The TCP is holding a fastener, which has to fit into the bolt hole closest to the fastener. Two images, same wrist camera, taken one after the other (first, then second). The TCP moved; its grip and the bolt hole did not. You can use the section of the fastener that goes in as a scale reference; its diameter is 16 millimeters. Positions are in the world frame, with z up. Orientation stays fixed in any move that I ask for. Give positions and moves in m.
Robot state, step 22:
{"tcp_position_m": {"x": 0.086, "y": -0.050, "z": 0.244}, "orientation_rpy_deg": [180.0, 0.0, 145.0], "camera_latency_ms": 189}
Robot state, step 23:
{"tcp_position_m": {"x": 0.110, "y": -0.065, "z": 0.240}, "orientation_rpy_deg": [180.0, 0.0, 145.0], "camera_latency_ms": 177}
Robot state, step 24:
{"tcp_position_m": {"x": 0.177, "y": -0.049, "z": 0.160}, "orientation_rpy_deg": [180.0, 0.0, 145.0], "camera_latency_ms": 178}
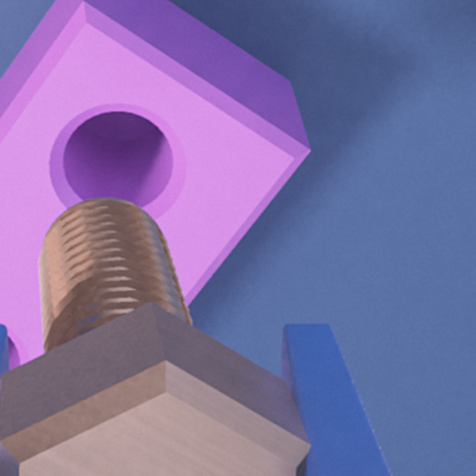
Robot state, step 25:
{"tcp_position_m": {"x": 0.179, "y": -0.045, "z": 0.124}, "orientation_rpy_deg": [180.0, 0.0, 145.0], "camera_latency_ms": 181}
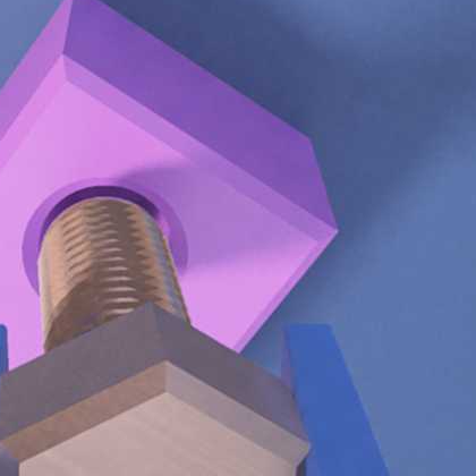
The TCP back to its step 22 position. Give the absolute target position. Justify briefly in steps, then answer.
Now at {"x": 0.179, "y": -0.045, "z": 0.124}
Move by {"x": -0.093, "y": -0.005, "z": 0.120}
x: 0.179 - 0.093 = 0.086
y: -0.045 - 0.005 = -0.050
z: 0.124 + 0.120 = 0.244
=> {"x": 0.086, "y": -0.050, "z": 0.244}
